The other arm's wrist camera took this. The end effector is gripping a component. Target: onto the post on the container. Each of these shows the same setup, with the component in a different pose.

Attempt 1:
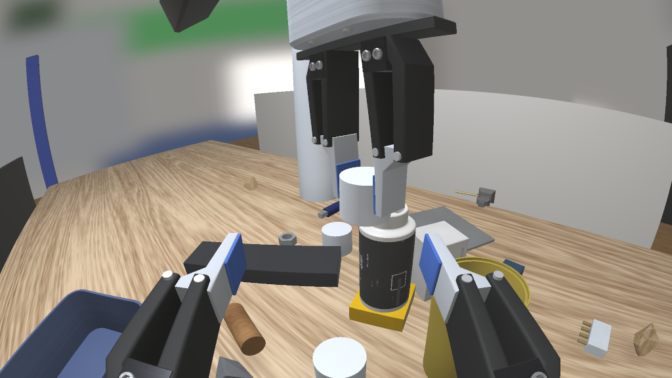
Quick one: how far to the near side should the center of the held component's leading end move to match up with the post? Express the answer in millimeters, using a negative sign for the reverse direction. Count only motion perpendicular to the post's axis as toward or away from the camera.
-13.0
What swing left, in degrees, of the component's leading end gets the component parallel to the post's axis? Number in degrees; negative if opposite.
-2

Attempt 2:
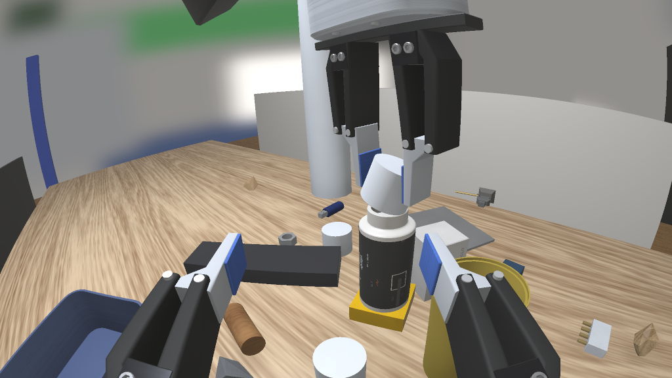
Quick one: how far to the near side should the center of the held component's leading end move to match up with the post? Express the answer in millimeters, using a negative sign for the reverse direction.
-4.5
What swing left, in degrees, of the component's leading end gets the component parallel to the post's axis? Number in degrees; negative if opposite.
-21

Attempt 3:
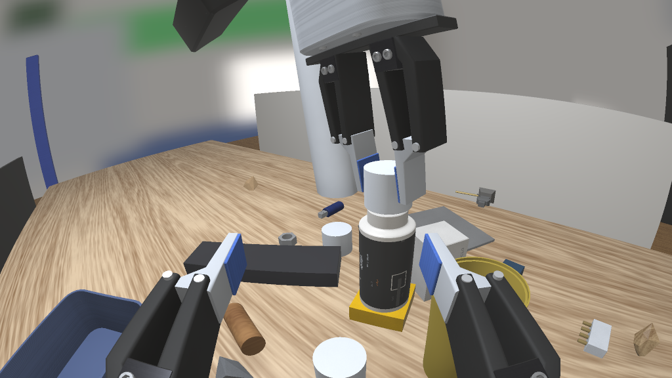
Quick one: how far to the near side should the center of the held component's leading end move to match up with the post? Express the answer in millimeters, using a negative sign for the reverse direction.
0.2
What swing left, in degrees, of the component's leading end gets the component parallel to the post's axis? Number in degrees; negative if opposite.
0

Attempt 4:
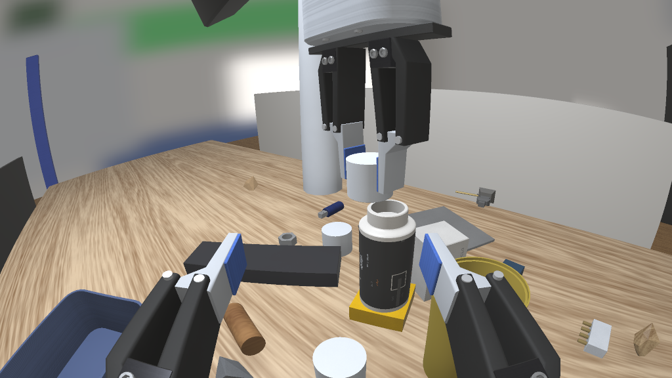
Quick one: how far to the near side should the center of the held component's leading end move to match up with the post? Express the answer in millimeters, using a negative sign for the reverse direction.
12.7
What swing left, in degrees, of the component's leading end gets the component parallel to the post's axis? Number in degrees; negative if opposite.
0

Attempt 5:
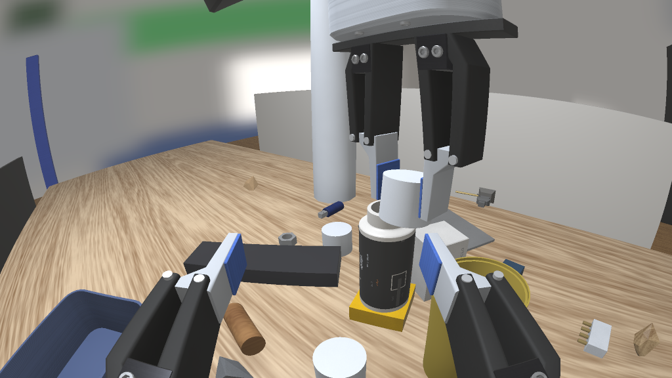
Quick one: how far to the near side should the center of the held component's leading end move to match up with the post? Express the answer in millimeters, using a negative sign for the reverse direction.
-20.8
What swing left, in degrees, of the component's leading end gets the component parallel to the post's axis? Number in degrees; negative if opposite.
-5
